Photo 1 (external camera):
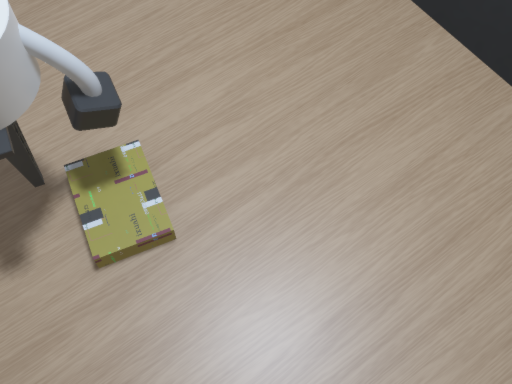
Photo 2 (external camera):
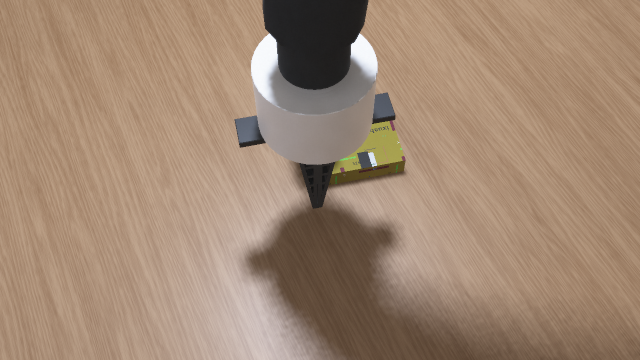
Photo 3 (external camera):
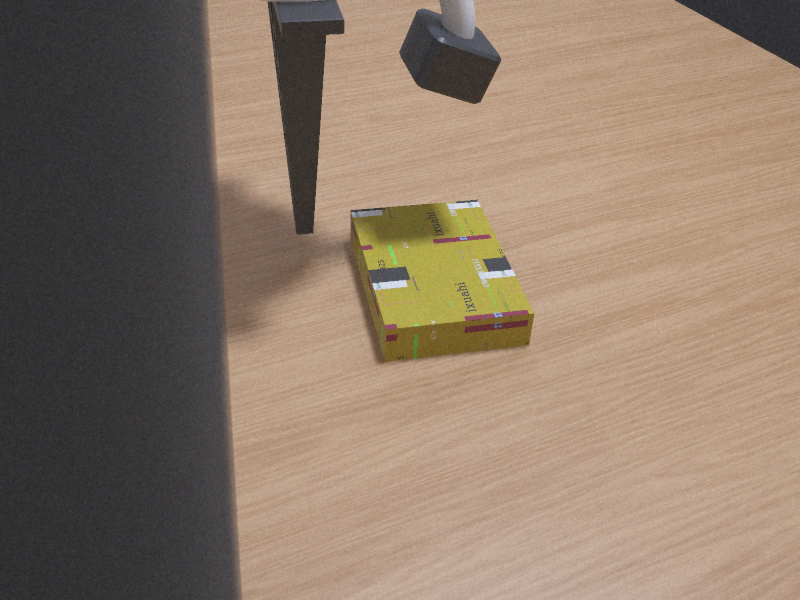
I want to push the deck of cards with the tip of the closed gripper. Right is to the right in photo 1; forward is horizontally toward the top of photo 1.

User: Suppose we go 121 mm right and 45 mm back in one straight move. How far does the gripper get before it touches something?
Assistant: About 27 mm
